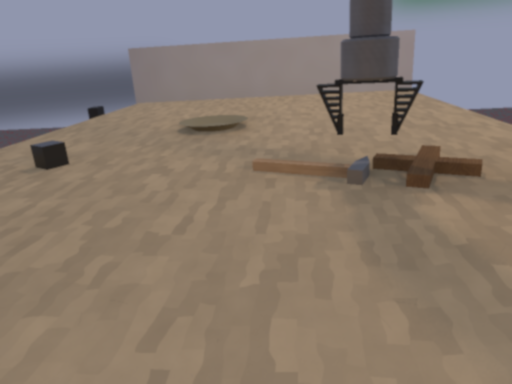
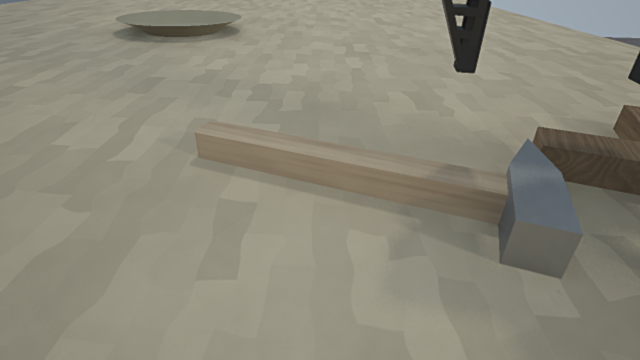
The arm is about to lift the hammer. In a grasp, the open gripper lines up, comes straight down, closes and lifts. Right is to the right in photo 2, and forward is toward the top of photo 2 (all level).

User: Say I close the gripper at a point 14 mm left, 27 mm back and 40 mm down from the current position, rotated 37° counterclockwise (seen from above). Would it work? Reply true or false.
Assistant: true
